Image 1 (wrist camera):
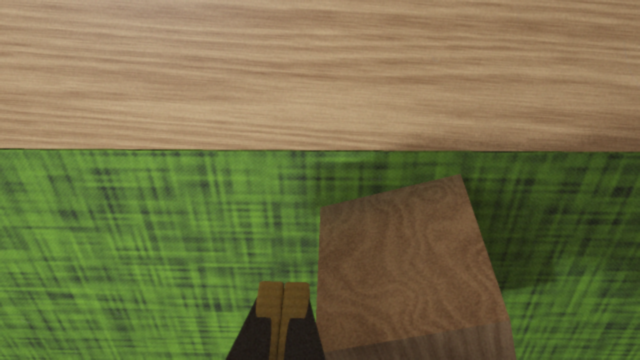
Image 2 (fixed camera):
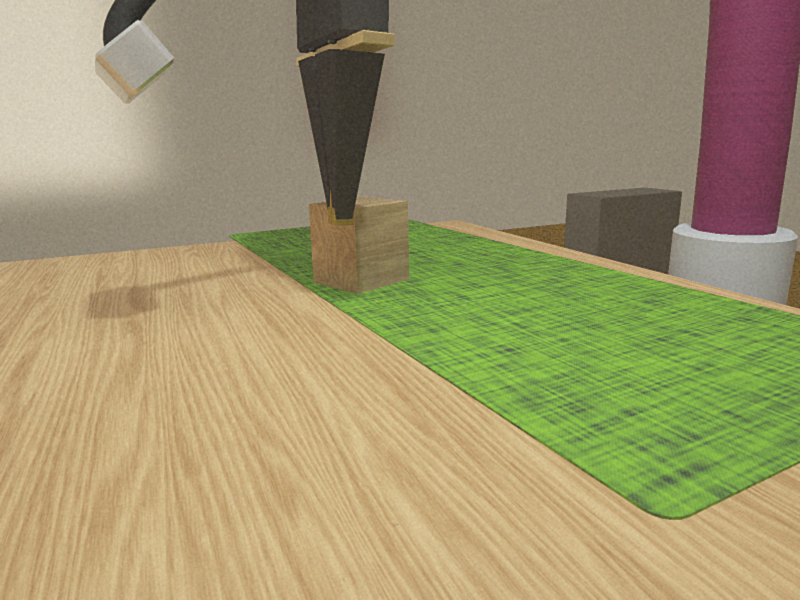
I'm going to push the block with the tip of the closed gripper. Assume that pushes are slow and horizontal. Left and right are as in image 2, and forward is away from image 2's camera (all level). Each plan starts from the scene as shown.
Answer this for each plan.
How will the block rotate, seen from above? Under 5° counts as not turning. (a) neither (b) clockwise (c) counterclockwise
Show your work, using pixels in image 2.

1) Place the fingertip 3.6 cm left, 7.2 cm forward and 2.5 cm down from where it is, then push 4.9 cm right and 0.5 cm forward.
Center of mass: [360, 242]
Path: [304, 242] to [369, 240]
Looking along the push, its line passes 2.8 cm left of the center of mass.
Pushing on the left turns it clockwise.
Answer: b

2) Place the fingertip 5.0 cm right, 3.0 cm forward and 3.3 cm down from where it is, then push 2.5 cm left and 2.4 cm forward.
Center of mass: [360, 242]
Path: [420, 263] to [385, 257]
Looking along the push, its line passes 1.7 cm right of the center of mass.
Pushing on the right turns it counterclockwise.
Answer: c

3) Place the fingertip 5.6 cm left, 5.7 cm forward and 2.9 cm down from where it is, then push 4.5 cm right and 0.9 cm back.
Center of mass: [360, 242]
Path: [275, 252] to [334, 253]
Looking along the push, its line passes 0.3 cm right of the center of mass.
The fingertip meets that side 32° from head-on, so it slides along it, and the force ends up right of the center of mass.
That turns it counterclockwise.
Answer: c

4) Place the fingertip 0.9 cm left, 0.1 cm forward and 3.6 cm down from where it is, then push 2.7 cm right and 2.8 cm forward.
Center of mass: [360, 242]
Path: [329, 278] to [372, 268]
Looking along the push, its line passes 1.9 cm right of the center of mass.
Pushing on the right turns it counterclockwise.
Answer: c

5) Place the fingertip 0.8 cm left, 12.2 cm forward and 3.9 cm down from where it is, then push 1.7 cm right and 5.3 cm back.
Center of mass: [360, 242]
Path: [348, 247] to [364, 261]
Looking along the push, its line passes 0.8 cm left of the center of mass.
Pushing on the left turns it clockwise.
Answer: b

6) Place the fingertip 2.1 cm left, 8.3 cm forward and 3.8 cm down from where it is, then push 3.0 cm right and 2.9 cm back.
Center of mass: [360, 242]
Path: [327, 256] to [363, 263]
Looking along the push, its line passes 0.5 cm left of the center of mass.
Pushing on the left turns it clockwise.
Answer: b

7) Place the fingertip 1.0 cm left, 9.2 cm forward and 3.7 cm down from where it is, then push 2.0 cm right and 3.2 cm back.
Center of mass: [360, 242]
Path: [342, 252] to [364, 260]
Looking along the push, its line passes 0.8 cm left of the center of mass.
Pushing on the left turns it clockwise.
Answer: b

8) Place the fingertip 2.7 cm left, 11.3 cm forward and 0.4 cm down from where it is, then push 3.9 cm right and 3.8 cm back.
Center of mass: [360, 242]
Path: [321, 208] to [366, 214]
Looking along the push, its line passes 2.3 cm left of the center of mass.
Pushing on the left turns it clockwise.
Answer: b
